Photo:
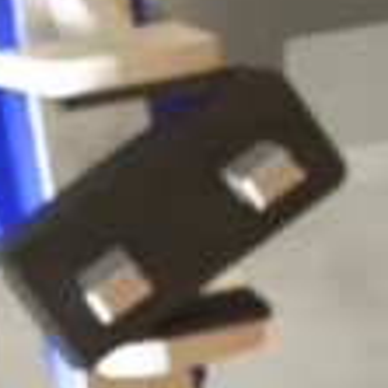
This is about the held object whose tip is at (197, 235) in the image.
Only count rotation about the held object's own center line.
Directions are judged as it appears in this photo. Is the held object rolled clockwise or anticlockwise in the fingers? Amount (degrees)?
Anticlockwise, 26°
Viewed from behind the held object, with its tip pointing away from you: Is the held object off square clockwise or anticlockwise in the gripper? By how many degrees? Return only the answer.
Clockwise, 26°
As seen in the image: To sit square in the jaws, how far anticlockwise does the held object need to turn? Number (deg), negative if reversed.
-26
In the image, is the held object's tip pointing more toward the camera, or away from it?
Toward
